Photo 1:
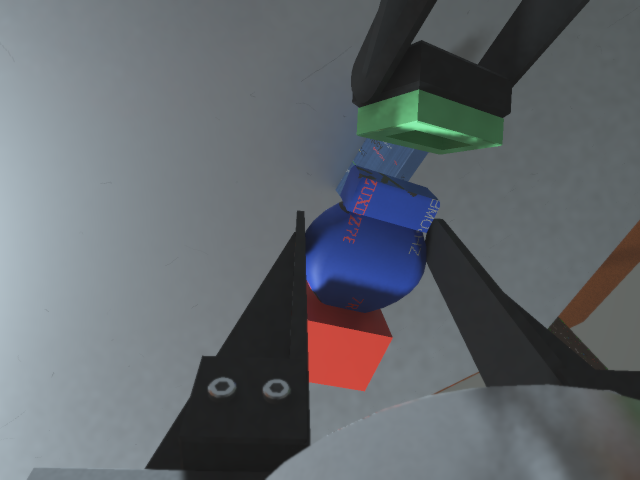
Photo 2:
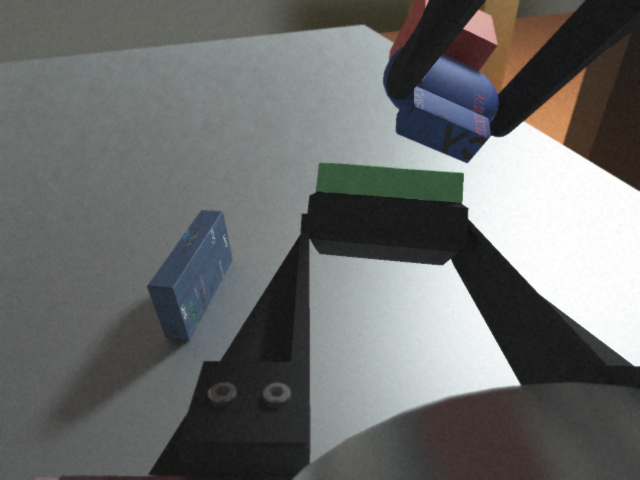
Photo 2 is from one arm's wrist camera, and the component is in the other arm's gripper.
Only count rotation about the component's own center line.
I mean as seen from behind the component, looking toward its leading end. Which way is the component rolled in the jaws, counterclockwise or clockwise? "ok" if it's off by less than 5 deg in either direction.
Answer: Clockwise

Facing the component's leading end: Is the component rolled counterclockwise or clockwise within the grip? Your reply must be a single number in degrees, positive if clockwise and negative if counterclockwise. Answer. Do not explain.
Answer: -6
